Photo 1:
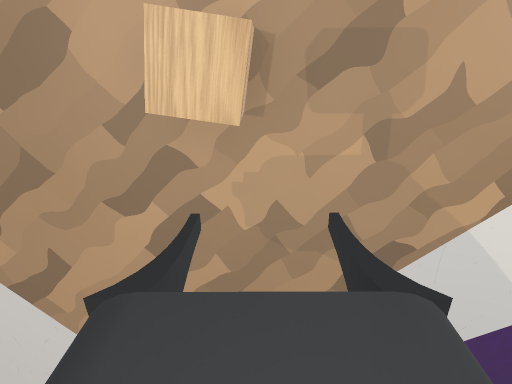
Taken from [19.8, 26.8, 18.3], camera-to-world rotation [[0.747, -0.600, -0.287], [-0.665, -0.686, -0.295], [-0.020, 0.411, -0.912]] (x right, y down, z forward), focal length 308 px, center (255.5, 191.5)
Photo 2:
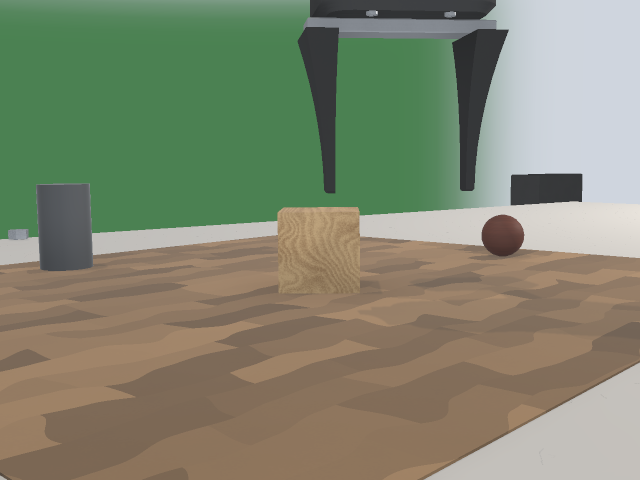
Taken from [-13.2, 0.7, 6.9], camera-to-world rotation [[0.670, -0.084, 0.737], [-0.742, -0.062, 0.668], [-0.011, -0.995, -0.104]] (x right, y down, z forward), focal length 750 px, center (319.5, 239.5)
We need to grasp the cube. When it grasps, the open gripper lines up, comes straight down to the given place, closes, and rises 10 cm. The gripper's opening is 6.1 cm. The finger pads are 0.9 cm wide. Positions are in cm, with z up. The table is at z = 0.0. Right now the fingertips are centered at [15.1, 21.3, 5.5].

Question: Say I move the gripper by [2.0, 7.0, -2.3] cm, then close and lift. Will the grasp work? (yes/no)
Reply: yes

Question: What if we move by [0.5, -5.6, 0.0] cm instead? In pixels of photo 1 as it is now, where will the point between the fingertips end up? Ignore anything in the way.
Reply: [342, 285]

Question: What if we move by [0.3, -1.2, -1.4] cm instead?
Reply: [283, 219]
